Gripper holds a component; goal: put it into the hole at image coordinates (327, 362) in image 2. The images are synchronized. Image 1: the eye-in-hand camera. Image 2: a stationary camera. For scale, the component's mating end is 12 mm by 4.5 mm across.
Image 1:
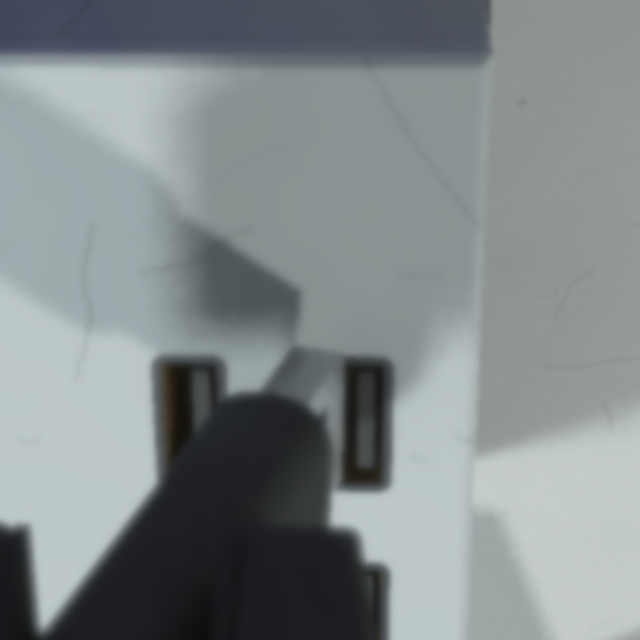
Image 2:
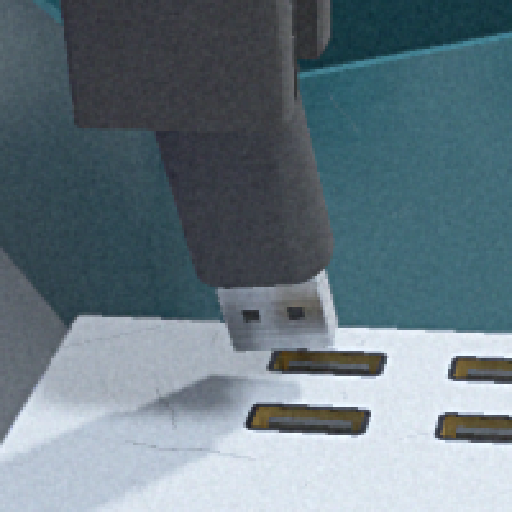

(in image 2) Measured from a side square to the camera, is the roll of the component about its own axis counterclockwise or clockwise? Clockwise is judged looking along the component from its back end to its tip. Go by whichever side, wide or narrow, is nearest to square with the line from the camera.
Clockwise
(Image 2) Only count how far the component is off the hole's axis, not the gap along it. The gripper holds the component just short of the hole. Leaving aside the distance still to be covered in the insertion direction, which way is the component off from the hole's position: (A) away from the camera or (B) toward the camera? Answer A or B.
B
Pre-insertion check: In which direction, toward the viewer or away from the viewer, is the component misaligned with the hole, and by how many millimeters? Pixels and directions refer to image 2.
Toward the viewer, 2.3 mm
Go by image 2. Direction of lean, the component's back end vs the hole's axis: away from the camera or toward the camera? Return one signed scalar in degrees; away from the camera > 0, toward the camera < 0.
-14
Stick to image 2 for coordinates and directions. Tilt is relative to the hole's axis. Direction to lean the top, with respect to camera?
Away from the camera.
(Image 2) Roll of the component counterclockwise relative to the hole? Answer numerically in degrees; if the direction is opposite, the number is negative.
0
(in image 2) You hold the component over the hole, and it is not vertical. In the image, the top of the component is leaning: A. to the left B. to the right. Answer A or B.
A
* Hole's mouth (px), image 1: [355, 425]
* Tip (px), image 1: [317, 413]
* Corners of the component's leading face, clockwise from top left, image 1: [291, 343], [345, 351], [342, 481], [290, 473]
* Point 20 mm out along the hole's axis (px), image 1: [352, 570]
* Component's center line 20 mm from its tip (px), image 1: [238, 530]
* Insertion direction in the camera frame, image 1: [0.06, -0.55, 0.83]
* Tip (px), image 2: [285, 338]
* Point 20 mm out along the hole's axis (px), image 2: [322, 207]
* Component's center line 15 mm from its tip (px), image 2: [260, 239]
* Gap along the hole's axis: 4.6 mm
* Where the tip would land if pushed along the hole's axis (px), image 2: [287, 372]
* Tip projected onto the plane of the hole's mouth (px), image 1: [318, 382]
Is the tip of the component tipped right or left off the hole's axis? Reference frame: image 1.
Right
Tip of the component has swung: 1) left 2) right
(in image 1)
2
